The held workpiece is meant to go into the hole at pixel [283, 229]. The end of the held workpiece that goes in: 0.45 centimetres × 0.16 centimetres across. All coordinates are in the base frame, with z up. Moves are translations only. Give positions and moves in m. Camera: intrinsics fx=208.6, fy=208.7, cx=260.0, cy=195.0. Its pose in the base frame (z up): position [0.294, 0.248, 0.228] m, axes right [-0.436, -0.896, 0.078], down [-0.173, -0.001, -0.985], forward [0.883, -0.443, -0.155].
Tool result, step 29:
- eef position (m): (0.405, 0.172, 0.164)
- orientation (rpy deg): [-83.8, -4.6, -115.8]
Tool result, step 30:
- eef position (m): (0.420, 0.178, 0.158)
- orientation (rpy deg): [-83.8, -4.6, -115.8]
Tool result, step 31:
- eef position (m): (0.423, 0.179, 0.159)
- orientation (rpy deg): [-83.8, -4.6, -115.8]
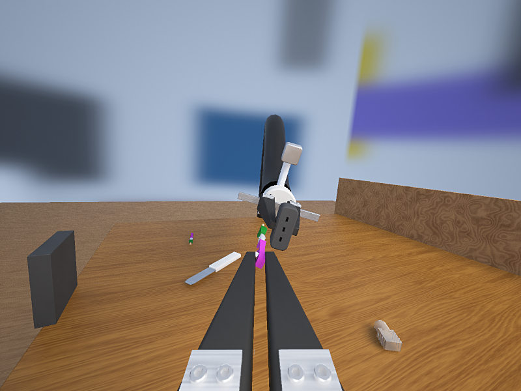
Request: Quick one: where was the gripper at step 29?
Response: (0.405, 0.172, 0.164)
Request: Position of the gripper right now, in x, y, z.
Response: (0.423, 0.179, 0.159)
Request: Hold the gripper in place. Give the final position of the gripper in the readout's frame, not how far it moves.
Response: (0.423, 0.179, 0.159)
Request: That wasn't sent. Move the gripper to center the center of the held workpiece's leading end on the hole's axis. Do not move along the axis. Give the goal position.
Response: (0.412, 0.158, 0.155)
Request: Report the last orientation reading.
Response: [-83.8, -4.6, -115.8]
